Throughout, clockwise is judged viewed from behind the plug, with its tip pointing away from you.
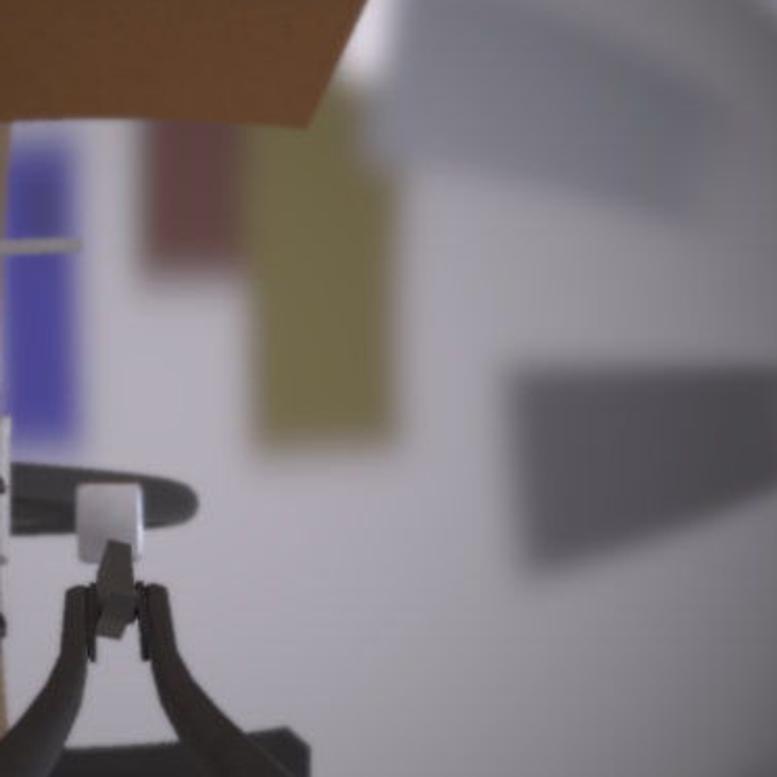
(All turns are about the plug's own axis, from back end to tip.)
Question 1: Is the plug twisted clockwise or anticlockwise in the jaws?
Clockwise

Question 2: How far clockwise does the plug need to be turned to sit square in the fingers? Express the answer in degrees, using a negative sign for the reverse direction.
-19
